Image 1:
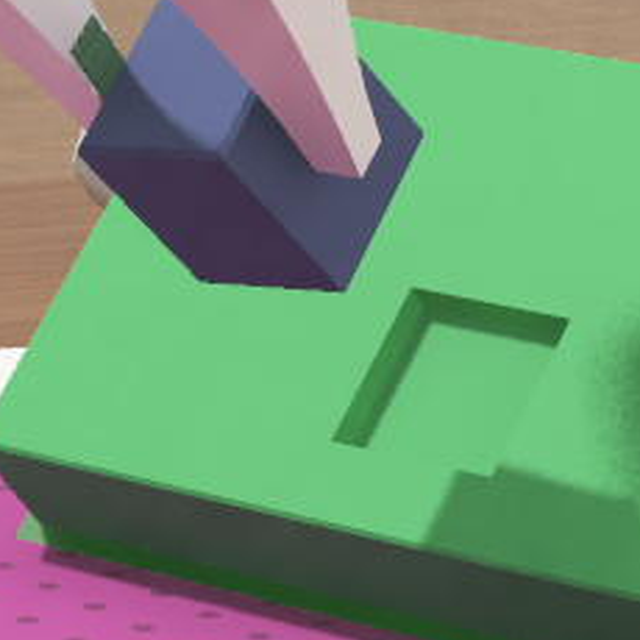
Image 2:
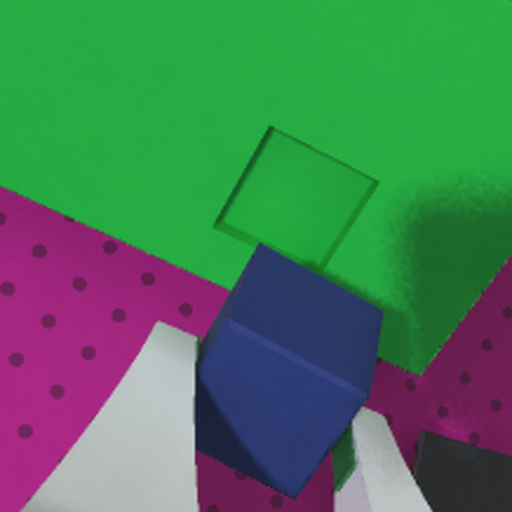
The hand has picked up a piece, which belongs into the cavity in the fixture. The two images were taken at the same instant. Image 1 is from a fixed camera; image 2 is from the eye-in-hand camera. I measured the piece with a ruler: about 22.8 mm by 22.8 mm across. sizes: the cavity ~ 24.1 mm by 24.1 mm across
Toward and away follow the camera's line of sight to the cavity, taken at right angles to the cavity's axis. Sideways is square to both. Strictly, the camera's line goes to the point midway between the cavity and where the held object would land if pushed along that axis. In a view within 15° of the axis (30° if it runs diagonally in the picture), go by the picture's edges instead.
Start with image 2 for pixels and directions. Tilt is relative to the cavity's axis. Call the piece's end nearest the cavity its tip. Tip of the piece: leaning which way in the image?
Right
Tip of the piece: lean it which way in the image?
Left
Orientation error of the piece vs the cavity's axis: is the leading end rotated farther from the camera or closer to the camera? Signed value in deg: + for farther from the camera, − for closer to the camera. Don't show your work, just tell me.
4
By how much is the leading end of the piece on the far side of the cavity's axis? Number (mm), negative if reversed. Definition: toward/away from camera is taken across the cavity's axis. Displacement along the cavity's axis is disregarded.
2
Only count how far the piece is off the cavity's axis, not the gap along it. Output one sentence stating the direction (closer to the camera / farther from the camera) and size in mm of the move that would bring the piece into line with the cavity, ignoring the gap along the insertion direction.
Move it 2 mm closer to the camera.
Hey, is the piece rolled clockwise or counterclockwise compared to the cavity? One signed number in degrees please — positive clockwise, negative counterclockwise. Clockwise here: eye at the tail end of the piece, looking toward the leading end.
-1
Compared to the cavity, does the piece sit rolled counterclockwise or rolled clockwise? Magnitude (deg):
Counterclockwise, 1°
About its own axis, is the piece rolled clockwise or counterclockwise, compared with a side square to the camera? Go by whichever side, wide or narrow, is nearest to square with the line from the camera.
Clockwise
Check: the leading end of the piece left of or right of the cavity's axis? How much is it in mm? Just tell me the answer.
Left, 2 mm
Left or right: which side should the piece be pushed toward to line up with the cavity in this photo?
right
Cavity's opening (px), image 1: [450, 380]
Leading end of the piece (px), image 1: [315, 212]
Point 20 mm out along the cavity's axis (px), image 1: [391, 290]
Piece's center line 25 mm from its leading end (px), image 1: [198, 82]
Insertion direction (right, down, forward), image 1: [0.31, 0.53, 0.79]
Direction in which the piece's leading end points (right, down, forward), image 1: [0.46, 0.54, 0.71]
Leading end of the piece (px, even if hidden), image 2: [289, 327]
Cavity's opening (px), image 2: [295, 204]
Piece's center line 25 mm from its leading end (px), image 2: [264, 409]
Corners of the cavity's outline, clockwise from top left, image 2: [269, 124], [380, 181], [318, 277], [211, 227]
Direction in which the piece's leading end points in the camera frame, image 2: [0.13, -0.53, 0.84]
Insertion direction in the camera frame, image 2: [-0.03, -0.59, 0.81]
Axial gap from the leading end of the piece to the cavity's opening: 40 mm
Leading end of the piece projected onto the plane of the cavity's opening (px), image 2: [286, 216]
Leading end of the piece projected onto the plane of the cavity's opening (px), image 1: [438, 398]
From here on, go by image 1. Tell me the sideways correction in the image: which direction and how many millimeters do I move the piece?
Right, 3 mm
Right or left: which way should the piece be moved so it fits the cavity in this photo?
right
